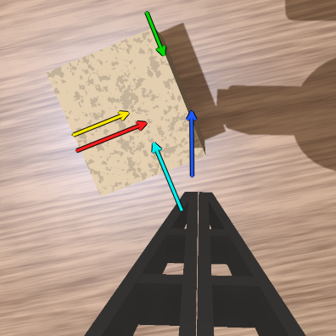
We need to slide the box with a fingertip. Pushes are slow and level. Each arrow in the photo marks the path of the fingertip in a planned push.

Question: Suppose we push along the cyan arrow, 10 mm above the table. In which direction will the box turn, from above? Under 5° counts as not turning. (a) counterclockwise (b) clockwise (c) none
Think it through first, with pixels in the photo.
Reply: The push goes from (181, 209) to (154, 144).
In the photo, it goes mostly up.
The center of mass is at (134, 110). Projected to the push's height, it's at (139, 108).
The push's line passes through the center of mass.
Pushing up, through the center of mass, slides it with almost no turn.
Answer: c
